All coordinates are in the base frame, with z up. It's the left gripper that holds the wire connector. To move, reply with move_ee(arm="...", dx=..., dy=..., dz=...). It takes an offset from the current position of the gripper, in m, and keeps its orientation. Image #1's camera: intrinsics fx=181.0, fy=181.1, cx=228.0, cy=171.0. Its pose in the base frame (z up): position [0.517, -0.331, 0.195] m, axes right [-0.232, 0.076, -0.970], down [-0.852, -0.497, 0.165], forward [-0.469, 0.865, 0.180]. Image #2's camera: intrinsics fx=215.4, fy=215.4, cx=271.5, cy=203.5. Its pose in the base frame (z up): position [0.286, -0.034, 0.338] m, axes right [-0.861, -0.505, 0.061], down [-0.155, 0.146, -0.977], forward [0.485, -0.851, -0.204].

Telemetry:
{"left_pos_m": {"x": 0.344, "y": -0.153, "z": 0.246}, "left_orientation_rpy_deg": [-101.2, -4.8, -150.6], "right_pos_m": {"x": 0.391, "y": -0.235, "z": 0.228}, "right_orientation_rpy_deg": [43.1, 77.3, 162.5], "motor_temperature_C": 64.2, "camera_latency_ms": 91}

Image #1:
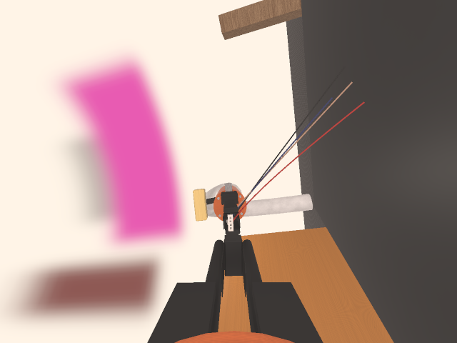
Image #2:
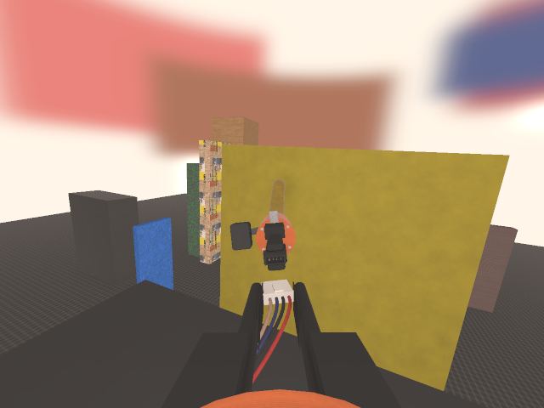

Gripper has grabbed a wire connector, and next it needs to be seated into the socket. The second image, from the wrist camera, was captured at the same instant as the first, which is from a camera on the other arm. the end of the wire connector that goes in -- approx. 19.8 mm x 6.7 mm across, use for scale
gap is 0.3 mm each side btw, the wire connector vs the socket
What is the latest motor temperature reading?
64.2 C
